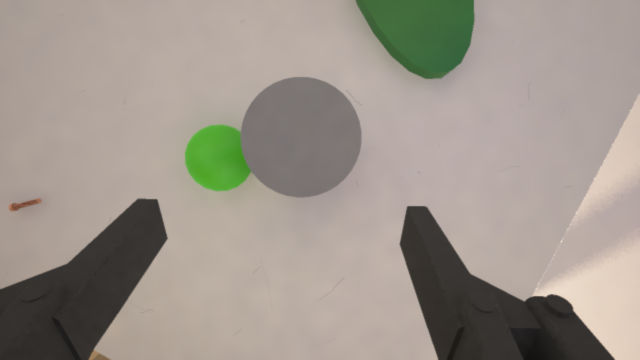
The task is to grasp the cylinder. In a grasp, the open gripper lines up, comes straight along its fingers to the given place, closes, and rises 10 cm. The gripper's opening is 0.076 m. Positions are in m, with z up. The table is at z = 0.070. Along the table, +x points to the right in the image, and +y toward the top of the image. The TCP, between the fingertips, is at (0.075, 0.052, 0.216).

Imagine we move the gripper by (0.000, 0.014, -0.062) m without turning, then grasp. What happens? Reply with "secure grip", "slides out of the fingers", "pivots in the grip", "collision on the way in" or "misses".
slides out of the fingers

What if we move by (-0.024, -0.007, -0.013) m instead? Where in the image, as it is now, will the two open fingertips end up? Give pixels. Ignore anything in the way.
(113, 236) and (327, 241)

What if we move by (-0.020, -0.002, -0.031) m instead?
(151, 216) and (334, 221)
